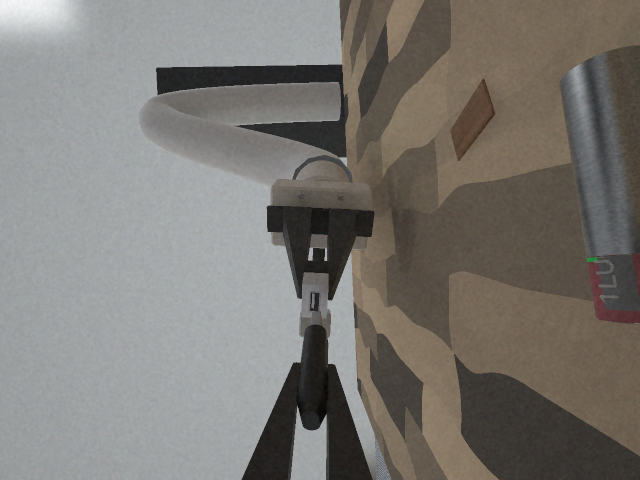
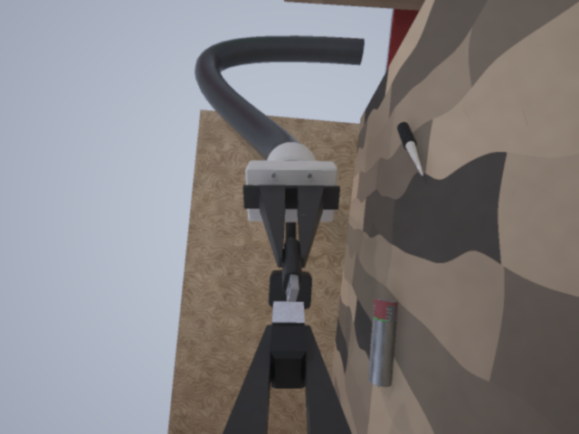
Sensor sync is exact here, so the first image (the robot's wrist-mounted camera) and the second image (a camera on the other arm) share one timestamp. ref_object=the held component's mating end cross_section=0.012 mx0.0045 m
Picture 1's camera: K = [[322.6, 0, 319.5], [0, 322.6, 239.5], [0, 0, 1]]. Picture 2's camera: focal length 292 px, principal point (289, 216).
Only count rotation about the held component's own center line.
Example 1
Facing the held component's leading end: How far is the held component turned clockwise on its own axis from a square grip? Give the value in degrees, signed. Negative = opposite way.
11

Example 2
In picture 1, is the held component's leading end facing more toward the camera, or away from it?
away

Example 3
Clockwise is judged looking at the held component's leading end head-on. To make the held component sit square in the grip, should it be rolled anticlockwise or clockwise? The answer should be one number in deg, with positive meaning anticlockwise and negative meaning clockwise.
11
